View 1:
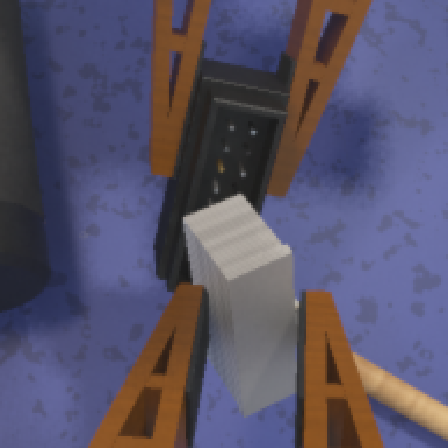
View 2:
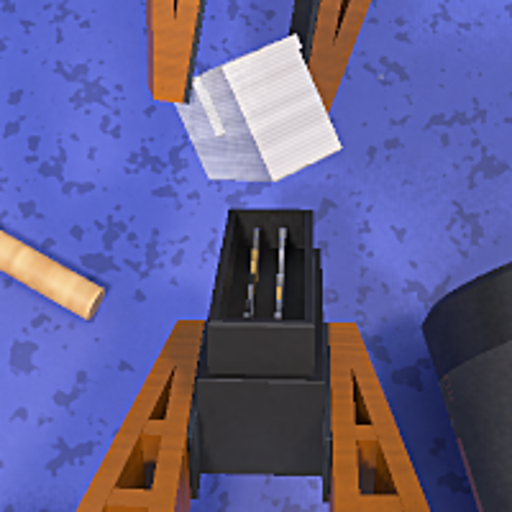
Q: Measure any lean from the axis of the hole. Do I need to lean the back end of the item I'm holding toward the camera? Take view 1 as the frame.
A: Yes.

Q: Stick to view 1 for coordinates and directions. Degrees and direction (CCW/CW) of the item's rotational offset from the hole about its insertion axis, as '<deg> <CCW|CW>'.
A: 23 CCW

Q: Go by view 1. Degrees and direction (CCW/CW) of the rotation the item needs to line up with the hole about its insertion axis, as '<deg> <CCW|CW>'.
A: 23 CW

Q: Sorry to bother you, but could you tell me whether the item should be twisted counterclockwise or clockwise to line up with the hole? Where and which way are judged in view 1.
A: Clockwise

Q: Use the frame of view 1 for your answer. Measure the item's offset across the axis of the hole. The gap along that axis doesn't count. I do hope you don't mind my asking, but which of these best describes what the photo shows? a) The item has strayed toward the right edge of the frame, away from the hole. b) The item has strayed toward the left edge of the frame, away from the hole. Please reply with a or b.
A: b

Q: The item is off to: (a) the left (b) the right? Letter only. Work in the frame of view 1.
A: a

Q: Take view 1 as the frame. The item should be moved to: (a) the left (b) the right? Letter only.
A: b

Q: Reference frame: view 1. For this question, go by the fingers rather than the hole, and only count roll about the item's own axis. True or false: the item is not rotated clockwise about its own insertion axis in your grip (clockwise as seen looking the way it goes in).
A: True

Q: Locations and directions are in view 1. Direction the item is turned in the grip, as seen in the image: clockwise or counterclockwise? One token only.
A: counterclockwise

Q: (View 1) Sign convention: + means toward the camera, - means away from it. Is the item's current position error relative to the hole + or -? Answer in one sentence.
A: The error is -.

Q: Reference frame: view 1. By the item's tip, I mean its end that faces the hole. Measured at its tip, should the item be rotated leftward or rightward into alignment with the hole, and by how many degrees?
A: Rightward, 17°

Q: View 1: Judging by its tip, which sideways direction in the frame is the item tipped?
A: Left
